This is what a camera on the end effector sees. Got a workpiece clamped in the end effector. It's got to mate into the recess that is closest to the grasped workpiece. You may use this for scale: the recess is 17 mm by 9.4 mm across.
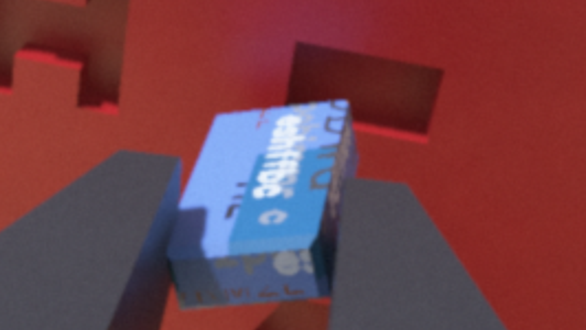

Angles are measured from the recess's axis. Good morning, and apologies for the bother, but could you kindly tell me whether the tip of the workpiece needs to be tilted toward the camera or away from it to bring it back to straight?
Away
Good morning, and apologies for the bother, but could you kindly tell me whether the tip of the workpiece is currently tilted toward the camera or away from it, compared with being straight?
Toward
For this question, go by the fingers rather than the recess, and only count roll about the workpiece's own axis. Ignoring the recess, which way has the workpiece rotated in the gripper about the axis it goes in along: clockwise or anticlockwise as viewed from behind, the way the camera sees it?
anticlockwise
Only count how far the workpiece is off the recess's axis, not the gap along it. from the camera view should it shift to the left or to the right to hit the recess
to the right
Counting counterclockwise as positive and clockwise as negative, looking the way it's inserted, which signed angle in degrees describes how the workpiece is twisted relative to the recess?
20°
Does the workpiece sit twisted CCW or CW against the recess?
It sits twisted 20° CCW.
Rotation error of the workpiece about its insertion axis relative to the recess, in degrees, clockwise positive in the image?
-20
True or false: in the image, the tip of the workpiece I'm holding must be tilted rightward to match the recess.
False
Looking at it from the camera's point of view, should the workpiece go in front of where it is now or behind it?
front
